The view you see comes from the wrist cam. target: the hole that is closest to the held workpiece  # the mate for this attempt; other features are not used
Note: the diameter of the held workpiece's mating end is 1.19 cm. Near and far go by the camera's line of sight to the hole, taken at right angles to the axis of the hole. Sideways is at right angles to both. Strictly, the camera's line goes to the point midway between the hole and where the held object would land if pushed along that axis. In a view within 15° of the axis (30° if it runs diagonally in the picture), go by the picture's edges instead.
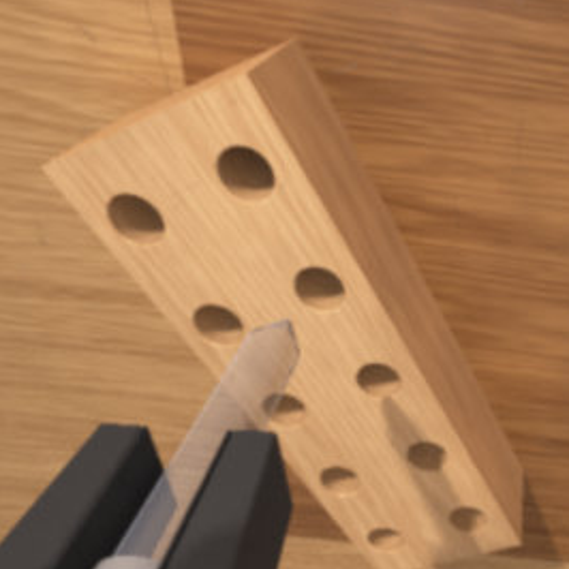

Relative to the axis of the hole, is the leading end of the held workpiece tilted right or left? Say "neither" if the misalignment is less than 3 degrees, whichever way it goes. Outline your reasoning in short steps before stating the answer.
Leading end at (286, 324)
50 mm back along its center line: (207, 468)
If it were straight, that would be at (207, 468)
The difference has a component of 0.0 px right
At about 5.89 px/mm, that's 0.0 / 5.89 = 0.0 mm
Its back end leans asin(0.0 / 50) = 0° that way
Final answer: neither
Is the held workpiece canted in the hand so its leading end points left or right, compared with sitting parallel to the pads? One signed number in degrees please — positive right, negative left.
1
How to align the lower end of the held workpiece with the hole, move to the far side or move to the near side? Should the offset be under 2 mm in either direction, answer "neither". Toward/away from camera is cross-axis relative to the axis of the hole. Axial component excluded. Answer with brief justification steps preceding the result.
Leading end at (286, 324), hole at (319, 290)
Gap along the axis ≈ 28.2 mm
Pushed straight in, it lands at (316, 269)
Its miss has a component of 16.7 px to the near side
Scale that way ≈ 3.03 px/mm
Offset = 16.7 / 3.03 = 5.5 mm
Final answer: Far side
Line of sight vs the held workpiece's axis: 37 degrees
